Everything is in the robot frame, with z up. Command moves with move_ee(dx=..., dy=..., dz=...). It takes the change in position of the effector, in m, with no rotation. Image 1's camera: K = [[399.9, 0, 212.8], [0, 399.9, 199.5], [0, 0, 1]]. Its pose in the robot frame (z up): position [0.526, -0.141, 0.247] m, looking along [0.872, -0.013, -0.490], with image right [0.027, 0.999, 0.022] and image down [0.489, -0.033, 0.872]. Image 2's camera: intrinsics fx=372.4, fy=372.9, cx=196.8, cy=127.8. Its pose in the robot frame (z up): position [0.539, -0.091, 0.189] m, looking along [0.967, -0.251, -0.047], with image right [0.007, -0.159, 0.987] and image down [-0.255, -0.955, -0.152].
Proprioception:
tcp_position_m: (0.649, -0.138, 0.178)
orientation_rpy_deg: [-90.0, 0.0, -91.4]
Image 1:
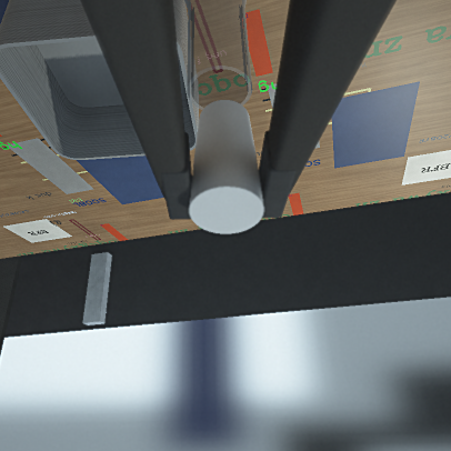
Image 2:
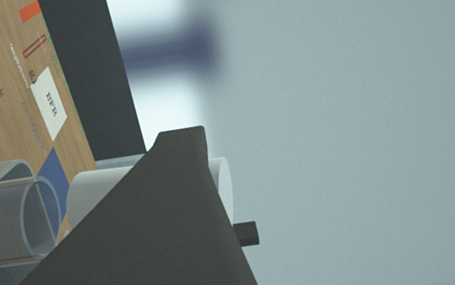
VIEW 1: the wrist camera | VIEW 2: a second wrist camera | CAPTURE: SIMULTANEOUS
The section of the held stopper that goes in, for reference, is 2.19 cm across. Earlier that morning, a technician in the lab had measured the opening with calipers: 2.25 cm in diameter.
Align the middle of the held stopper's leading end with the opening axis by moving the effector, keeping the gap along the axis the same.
move_ee(dx=-0.003, dy=-0.001, dz=0.000)
